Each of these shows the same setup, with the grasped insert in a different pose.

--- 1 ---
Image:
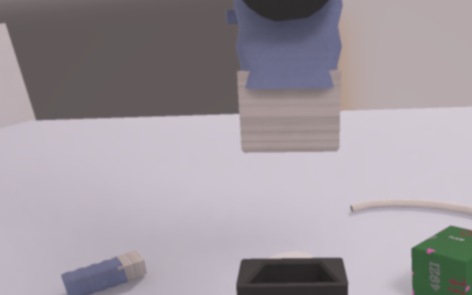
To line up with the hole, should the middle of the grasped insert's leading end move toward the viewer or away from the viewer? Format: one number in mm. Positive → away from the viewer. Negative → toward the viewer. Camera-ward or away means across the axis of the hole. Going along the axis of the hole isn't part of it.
0.0
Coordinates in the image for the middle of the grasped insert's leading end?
[290, 147]
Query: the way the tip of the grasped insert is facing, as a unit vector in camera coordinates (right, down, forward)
[0.01, 0.92, 0.39]
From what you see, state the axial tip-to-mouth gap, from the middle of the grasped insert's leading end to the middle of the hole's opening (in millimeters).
27.9 mm

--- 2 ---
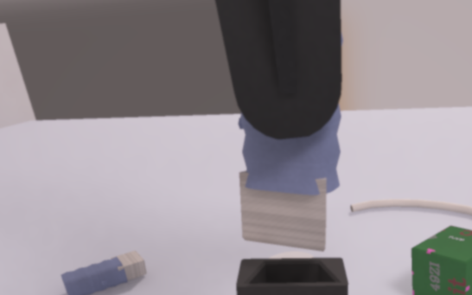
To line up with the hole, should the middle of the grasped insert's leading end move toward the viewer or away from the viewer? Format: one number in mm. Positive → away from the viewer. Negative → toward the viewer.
0.0
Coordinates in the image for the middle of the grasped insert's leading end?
[292, 238]
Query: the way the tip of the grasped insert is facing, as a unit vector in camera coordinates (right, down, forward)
[0.01, 0.93, 0.37]
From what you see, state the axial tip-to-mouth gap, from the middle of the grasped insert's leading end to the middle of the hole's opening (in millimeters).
7.9 mm

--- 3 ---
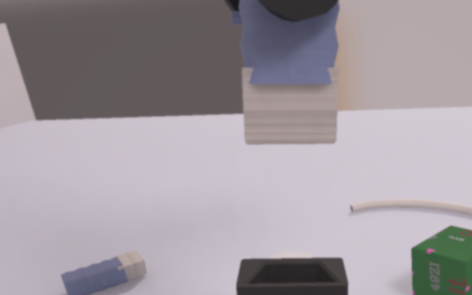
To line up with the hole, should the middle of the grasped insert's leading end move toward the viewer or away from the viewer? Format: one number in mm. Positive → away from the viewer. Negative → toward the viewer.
-7.3
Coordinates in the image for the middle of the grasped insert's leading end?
[289, 140]
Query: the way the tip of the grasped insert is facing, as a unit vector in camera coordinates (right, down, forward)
[0.00, 0.93, 0.36]
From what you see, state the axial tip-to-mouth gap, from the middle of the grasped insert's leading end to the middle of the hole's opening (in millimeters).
27.8 mm

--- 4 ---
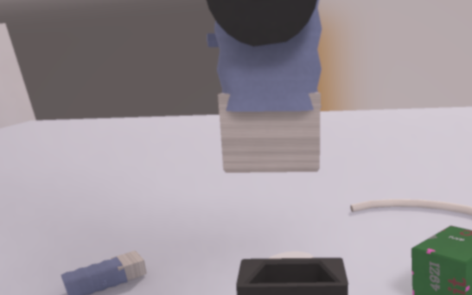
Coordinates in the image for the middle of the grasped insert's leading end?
[272, 166]
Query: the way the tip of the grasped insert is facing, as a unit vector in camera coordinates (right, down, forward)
[0.01, 0.92, 0.40]
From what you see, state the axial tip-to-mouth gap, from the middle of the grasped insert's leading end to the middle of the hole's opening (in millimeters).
24.0 mm

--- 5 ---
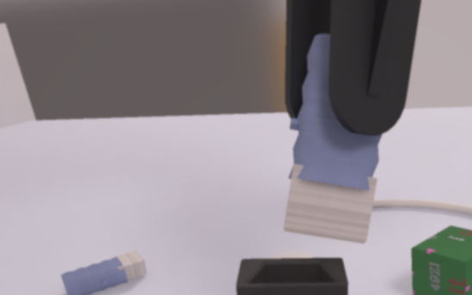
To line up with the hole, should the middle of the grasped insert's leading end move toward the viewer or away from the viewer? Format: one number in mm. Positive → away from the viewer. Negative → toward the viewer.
-7.8
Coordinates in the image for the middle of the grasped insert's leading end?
[321, 236]
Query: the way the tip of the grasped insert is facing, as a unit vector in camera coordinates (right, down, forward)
[-0.16, 0.98, 0.09]
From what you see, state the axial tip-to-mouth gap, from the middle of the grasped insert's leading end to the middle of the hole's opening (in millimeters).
5.3 mm

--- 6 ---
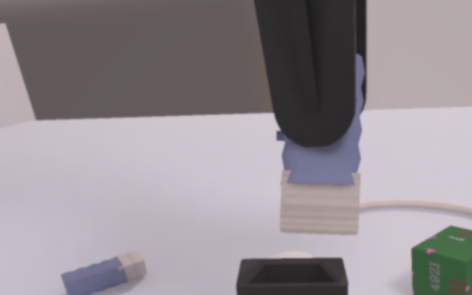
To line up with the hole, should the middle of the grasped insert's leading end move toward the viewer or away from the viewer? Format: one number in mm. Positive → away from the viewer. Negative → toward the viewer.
-16.4
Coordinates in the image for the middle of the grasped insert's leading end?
[318, 234]
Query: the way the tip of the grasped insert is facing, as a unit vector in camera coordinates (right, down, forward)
[-0.04, 1.00, 0.02]
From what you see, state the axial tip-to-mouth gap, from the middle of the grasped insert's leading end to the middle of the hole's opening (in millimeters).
2.5 mm

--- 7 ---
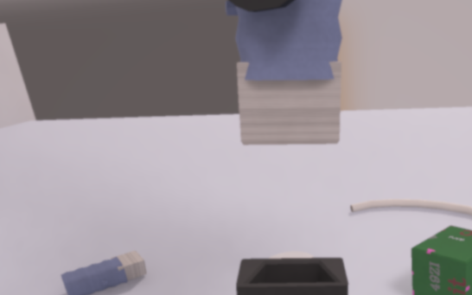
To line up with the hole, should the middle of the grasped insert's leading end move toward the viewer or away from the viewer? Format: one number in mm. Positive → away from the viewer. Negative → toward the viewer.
+0.1
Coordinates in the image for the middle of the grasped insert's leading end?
[290, 139]
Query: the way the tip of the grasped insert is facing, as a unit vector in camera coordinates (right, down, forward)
[0.01, 0.92, 0.38]
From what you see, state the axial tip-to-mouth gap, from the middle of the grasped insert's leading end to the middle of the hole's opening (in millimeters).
29.4 mm

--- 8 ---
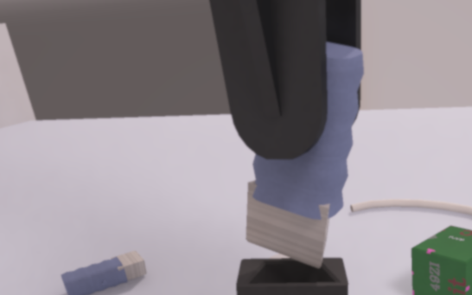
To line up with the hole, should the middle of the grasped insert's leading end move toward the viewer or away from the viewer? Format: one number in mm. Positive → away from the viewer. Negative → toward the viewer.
-4.7
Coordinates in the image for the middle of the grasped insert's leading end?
[292, 245]
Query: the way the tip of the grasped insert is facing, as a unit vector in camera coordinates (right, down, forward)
[-0.09, 0.84, 0.54]
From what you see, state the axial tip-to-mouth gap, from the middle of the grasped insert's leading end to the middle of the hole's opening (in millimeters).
4.4 mm
